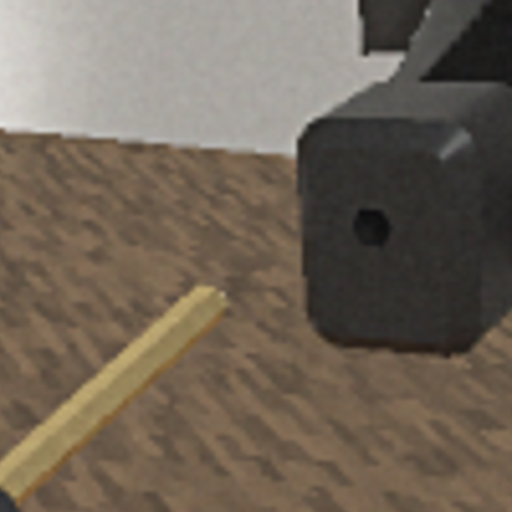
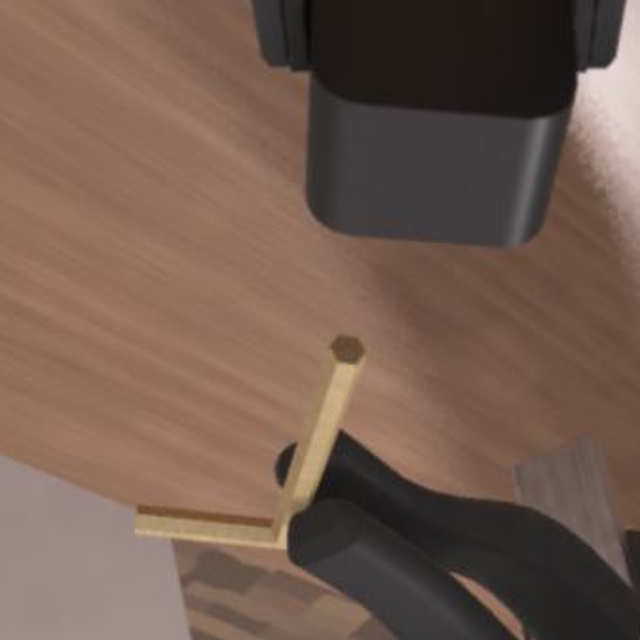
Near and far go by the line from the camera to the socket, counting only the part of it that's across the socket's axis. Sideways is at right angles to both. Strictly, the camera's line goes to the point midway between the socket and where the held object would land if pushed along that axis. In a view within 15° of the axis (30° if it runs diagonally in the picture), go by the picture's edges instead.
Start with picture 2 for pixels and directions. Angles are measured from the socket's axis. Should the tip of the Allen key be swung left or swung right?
It should be swung left.

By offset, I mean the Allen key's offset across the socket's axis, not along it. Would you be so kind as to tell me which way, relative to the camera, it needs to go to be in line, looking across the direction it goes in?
Away from the camera

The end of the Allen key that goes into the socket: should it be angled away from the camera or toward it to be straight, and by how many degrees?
Away from the camera, 10°

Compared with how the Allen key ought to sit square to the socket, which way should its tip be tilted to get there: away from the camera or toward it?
Away from the camera

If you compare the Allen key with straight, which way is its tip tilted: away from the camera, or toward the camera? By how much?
Toward the camera, 10 degrees

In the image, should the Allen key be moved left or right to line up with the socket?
Right
